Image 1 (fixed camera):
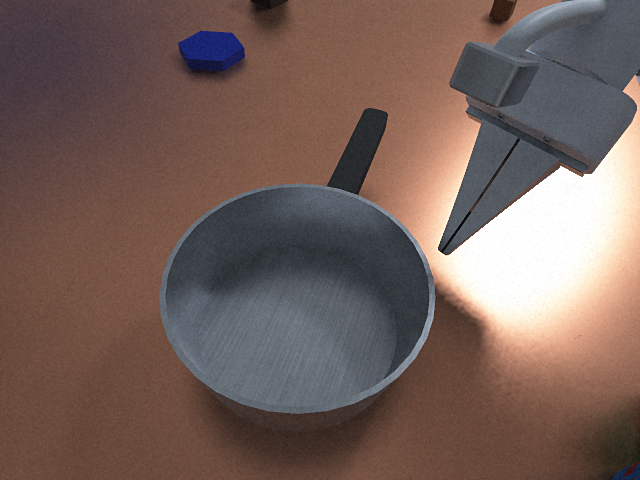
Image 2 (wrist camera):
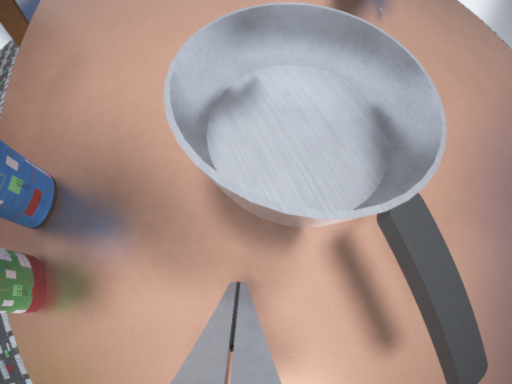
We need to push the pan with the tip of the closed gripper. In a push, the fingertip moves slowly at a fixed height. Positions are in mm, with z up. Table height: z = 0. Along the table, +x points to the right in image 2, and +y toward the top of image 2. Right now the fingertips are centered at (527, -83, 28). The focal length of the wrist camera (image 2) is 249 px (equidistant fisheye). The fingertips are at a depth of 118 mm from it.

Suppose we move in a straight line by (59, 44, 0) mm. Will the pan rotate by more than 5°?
Yes

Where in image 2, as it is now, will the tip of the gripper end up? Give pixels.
(346, 201)

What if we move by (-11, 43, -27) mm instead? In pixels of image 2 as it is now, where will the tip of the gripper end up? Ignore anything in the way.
(225, 216)

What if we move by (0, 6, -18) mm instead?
(241, 274)
